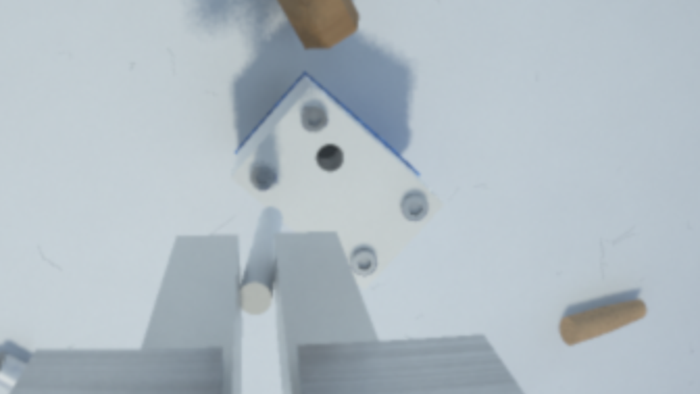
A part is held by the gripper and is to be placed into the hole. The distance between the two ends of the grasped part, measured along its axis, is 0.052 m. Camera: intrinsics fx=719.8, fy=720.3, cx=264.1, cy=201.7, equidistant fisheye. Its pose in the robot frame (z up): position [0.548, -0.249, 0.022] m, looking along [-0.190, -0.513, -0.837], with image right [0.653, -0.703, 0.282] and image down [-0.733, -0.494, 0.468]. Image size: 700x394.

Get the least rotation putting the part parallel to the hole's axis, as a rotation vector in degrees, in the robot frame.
[3, 1, 0]

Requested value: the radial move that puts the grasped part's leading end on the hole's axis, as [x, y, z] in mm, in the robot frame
[18.2, -2.6, 1.1]

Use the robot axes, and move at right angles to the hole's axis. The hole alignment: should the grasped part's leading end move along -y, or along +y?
-y

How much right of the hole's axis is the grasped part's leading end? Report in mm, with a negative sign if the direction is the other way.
-14.0

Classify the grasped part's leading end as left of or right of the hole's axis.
Left

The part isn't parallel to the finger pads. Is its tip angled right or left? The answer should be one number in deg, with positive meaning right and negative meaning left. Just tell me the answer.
4

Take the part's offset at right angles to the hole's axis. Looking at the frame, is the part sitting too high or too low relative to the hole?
Too low

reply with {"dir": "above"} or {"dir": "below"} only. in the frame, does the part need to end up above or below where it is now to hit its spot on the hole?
{"dir": "above"}

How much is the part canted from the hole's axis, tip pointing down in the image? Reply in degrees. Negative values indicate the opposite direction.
1

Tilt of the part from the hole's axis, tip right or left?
Right

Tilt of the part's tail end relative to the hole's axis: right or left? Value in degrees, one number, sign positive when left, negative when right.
3

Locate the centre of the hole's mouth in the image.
[330, 157]

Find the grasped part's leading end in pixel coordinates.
[270, 218]

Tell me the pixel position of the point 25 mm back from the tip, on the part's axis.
[264, 249]

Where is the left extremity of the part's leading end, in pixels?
[258, 218]

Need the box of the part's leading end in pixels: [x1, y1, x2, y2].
[258, 206, 282, 229]

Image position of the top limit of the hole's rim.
[330, 143]

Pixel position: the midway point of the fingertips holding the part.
[257, 275]

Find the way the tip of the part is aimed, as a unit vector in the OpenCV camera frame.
[0.06, -0.22, 0.97]

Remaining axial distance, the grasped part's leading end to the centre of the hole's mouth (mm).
Unclear when looking along the axis: about 0 to 15 mm. A side view would settle it.

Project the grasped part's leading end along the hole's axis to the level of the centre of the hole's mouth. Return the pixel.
[270, 206]
